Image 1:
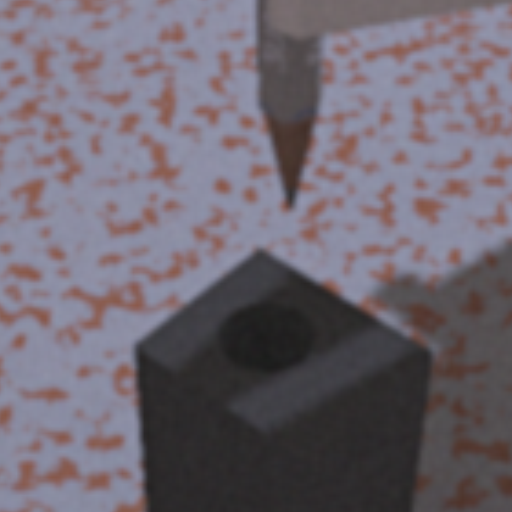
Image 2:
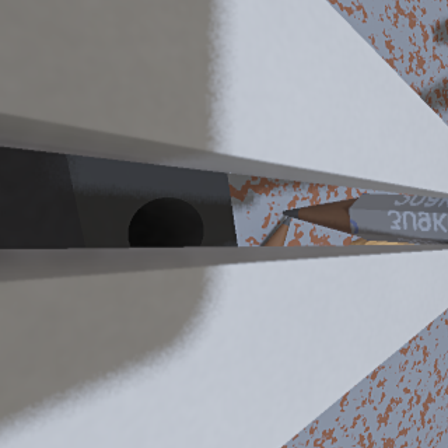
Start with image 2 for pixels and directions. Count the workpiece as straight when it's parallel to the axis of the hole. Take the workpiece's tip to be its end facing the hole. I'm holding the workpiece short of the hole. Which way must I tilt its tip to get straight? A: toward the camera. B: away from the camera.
B

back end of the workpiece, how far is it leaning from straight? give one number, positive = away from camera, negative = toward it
+2.1°

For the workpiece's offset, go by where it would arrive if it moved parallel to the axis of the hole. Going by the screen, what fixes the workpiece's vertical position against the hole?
Bring it lower

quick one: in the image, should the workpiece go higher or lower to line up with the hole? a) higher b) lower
b

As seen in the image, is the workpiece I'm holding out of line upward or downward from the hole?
upward
